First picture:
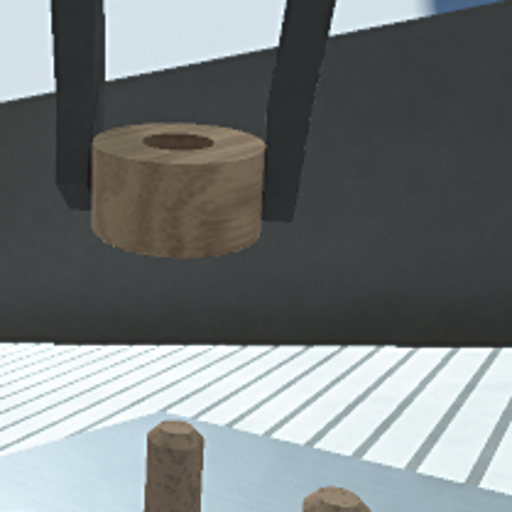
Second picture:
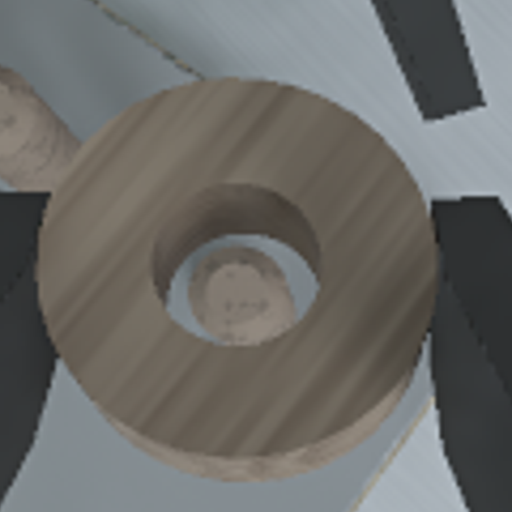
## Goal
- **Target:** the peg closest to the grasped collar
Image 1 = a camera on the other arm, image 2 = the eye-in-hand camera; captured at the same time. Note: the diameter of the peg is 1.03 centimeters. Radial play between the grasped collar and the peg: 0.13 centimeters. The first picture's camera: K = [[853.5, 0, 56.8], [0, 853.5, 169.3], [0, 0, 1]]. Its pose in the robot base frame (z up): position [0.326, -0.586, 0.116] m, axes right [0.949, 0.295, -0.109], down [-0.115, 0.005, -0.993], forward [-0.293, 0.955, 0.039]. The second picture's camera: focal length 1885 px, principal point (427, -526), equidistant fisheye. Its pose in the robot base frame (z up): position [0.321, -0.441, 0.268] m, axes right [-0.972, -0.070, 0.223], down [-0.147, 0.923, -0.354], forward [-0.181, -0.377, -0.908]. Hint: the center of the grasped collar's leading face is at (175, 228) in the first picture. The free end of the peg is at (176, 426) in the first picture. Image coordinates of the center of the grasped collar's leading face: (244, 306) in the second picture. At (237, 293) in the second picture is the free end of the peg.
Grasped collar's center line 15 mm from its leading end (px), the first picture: (177, 148)
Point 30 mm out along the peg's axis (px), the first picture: (184, 265)
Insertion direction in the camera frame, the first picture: [-0.03, 0.99, 0.12]
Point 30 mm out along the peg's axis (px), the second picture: (221, 273)
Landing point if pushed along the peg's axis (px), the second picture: (259, 324)
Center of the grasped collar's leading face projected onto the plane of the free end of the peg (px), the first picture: (165, 418)

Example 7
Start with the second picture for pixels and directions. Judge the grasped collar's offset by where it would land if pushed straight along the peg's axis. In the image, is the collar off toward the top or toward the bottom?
Bottom

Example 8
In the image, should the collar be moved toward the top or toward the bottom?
Top

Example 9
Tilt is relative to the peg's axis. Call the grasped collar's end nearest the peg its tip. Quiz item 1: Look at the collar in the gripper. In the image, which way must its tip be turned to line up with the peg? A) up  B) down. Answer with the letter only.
A

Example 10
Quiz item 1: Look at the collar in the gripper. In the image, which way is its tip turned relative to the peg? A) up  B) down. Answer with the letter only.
B
